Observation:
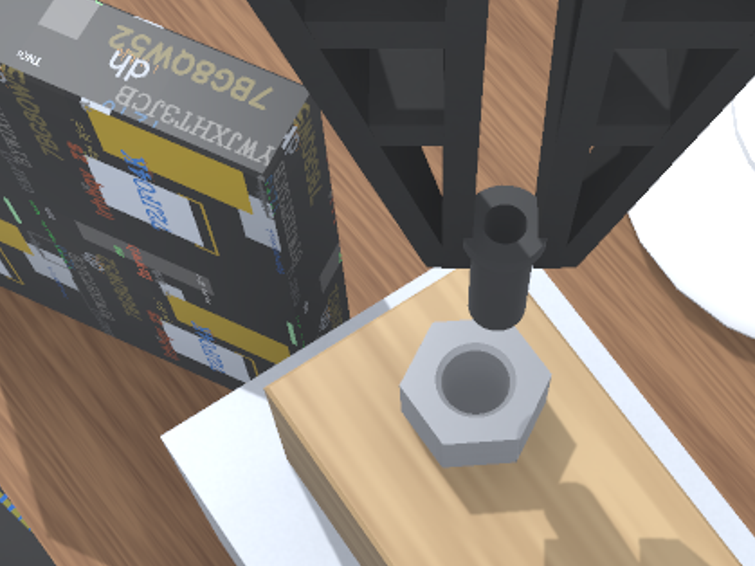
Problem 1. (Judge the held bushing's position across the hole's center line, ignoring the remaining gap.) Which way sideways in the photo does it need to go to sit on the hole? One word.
left
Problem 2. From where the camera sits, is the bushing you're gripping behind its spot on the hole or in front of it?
Behind
